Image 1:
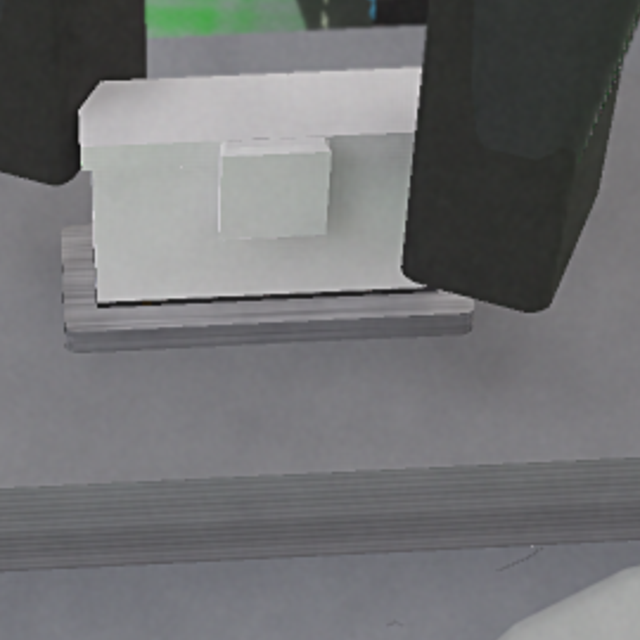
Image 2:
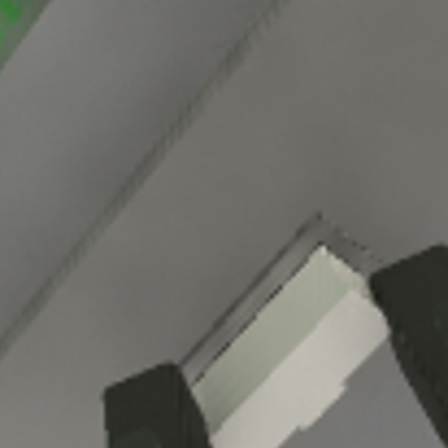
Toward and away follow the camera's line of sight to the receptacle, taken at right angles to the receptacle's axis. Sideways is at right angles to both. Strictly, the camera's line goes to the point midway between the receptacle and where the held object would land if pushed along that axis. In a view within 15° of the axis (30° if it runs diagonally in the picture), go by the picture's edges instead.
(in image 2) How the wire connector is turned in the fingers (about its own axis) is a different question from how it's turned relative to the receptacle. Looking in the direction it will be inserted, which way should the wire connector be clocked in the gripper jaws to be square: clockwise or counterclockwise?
Clockwise
